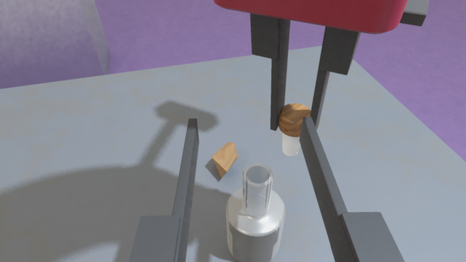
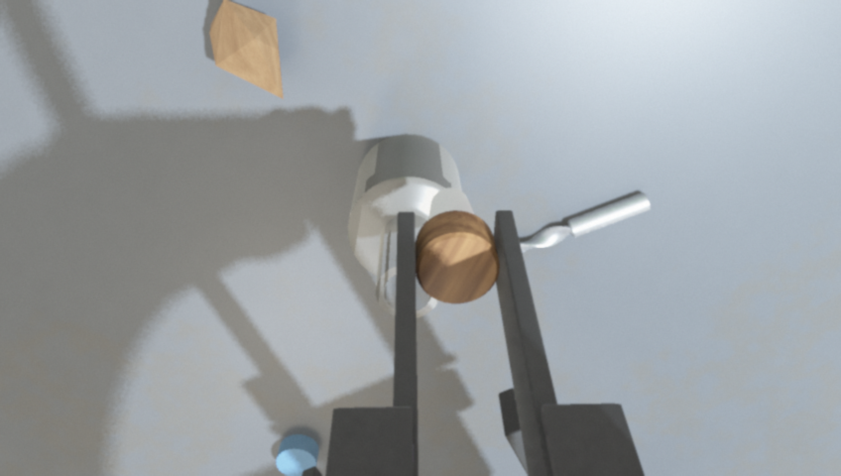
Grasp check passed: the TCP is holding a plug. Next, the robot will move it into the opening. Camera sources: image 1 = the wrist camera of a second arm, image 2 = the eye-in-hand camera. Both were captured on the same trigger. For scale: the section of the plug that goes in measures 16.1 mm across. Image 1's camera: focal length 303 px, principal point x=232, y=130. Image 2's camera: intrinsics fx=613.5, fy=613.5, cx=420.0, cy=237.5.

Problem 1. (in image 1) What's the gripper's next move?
Move the plug 22 mm to the left and 29 mm nearer to the camera. Then guide it straight in.
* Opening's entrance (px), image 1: x=257, y=174
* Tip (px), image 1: x=290, y=150
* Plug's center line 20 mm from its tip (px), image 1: x=293, y=132
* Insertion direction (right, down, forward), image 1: [0.01, 0.74, 0.67]
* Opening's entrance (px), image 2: x=407, y=292
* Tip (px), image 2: x=449, y=205
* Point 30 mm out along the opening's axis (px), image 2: x=407, y=346
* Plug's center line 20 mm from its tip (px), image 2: x=453, y=235
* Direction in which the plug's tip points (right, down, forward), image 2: [-0.01, -0.49, 0.87]
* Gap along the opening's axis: 0 mm
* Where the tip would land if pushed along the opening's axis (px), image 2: x=449, y=204
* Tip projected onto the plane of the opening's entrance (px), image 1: x=290, y=150
